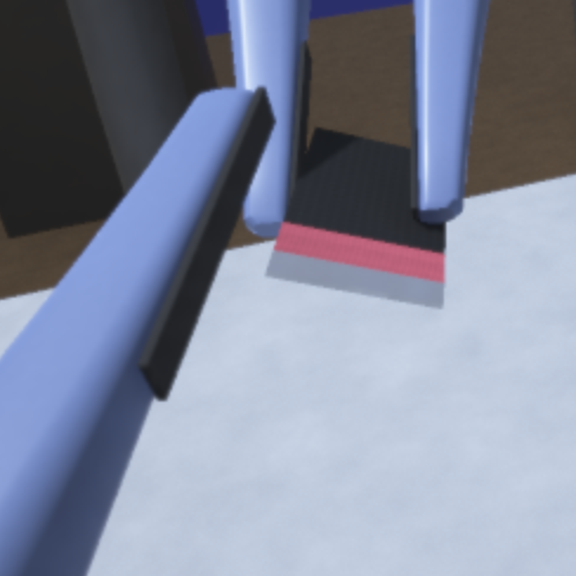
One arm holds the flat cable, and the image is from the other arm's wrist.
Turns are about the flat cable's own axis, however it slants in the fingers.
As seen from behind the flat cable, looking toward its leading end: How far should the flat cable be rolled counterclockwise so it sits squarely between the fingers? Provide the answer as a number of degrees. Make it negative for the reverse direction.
-19
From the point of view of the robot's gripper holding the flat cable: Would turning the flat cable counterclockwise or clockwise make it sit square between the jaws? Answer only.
clockwise
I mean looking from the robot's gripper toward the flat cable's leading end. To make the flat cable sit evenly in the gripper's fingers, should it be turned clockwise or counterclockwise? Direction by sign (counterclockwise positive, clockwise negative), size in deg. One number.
-19
